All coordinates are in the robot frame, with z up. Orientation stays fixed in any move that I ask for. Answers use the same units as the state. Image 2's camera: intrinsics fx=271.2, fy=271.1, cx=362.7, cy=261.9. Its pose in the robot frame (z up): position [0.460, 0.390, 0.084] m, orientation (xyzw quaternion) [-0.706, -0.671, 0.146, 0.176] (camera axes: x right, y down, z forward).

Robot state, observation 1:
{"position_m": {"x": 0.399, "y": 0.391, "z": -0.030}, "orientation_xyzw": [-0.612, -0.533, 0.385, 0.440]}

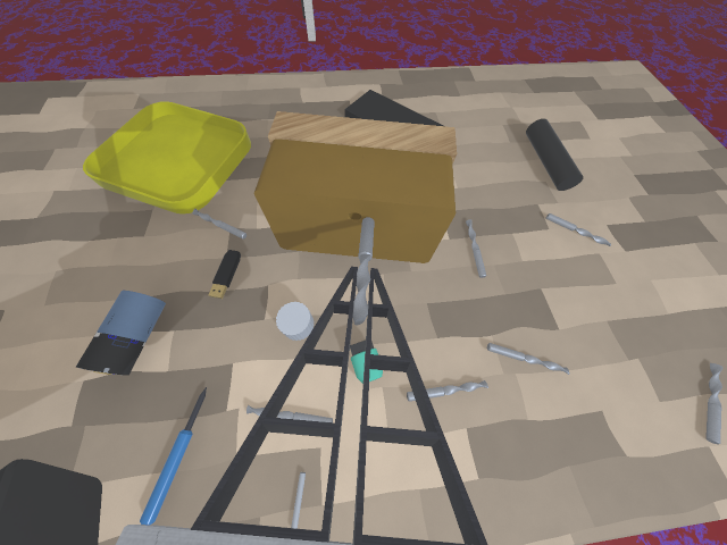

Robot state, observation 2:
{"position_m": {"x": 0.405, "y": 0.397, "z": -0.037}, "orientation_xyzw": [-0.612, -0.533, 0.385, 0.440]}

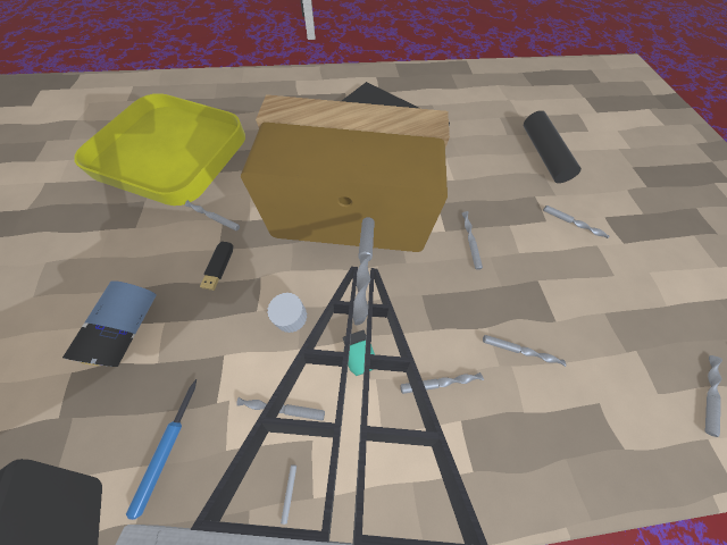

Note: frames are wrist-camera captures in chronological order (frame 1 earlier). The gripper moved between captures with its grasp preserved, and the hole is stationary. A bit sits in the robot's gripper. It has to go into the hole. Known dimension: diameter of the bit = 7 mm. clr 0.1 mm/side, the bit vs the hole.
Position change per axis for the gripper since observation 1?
{"x": 0.006, "y": 0.006, "z": -0.007}
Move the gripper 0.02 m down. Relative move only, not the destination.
{"x": 0.000, "y": 0.000, "z": -0.020}
